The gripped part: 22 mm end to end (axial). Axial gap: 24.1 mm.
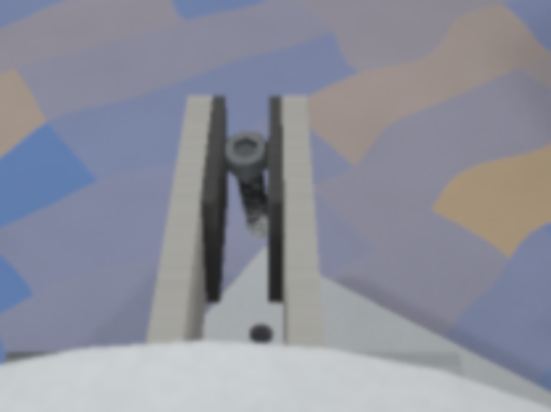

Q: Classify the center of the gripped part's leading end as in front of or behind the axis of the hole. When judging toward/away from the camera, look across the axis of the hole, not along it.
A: Behind

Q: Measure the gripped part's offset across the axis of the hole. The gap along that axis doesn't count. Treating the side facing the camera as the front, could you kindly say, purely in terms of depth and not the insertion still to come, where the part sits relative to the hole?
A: Behind it

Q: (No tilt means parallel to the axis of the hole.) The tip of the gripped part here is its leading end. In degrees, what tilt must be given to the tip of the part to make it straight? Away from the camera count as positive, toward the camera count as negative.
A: -12.2°

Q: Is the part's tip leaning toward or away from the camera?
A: It's leaning away from the camera.

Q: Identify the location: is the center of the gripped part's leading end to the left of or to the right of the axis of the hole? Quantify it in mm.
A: Left, 1 mm

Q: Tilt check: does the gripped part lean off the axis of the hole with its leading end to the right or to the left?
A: Right

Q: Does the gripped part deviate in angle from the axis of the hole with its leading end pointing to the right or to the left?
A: Right

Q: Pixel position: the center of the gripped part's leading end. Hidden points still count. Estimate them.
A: (259,228)

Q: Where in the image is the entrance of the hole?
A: (261,333)

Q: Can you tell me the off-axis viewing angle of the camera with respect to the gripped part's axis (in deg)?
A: 30.1°

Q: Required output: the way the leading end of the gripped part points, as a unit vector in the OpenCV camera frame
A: [0.08, 0.58, 0.81]

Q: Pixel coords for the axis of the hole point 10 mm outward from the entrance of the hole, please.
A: (262,298)

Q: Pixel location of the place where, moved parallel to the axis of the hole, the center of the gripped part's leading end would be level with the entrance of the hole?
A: (257,321)
